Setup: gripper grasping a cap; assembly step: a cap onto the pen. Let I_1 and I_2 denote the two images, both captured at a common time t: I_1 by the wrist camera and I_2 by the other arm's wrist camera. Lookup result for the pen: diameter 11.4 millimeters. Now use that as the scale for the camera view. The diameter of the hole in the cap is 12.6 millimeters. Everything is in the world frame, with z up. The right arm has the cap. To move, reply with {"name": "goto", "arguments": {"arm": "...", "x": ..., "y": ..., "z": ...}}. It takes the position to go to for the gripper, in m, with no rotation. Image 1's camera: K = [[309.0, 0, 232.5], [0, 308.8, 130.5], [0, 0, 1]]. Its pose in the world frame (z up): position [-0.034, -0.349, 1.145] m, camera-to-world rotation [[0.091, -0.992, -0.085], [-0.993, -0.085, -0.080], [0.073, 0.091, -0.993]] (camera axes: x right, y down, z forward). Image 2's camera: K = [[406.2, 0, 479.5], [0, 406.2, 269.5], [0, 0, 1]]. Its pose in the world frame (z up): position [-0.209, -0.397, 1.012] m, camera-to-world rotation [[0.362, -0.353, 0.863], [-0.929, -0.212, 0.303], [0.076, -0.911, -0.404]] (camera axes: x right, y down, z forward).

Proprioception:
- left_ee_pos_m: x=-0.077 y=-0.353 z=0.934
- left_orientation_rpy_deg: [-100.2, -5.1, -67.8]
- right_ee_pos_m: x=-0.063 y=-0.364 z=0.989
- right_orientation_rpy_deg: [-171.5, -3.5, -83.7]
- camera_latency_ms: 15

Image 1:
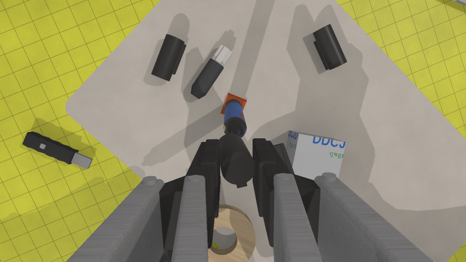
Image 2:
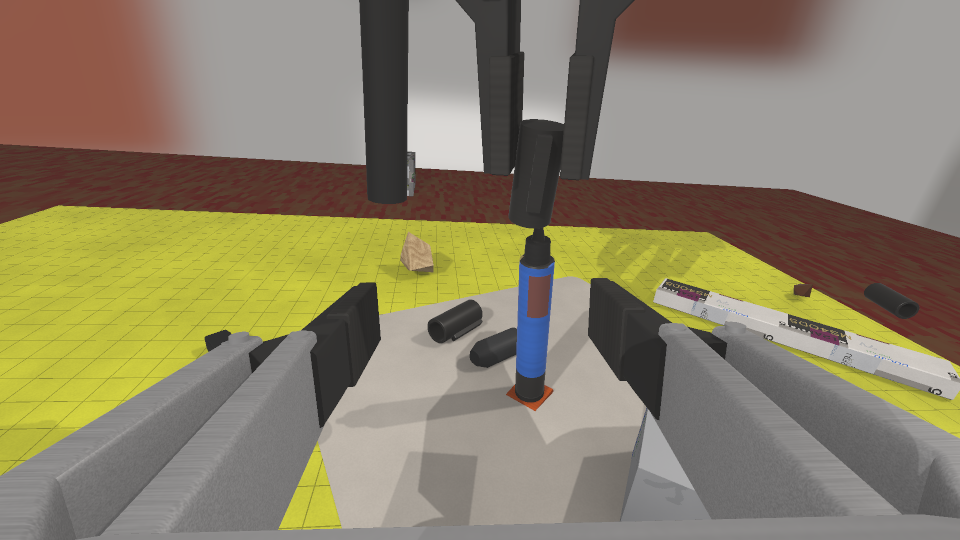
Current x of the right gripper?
-0.063 m
